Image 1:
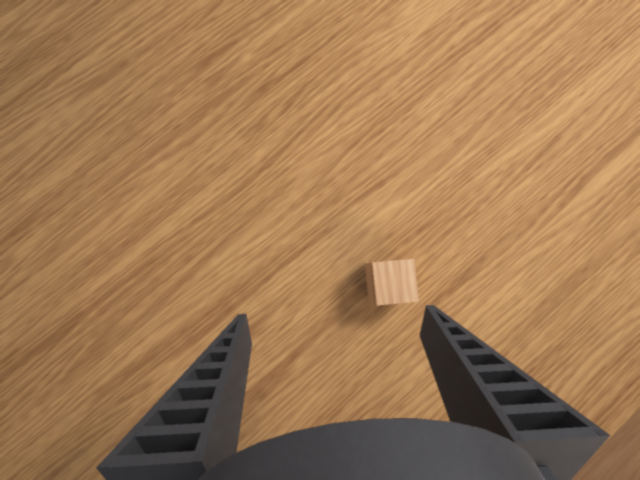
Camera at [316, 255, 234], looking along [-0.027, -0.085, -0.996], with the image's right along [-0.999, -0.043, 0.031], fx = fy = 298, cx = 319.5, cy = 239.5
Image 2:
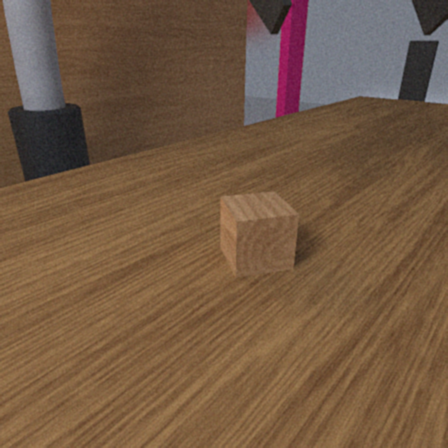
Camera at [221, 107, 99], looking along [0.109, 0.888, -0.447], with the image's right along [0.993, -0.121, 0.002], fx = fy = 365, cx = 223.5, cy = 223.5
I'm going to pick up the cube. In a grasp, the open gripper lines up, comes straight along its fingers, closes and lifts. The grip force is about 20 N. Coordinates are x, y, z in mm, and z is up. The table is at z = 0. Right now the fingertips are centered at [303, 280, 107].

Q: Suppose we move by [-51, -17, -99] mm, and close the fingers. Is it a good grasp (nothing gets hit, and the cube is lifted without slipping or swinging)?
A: Yes.
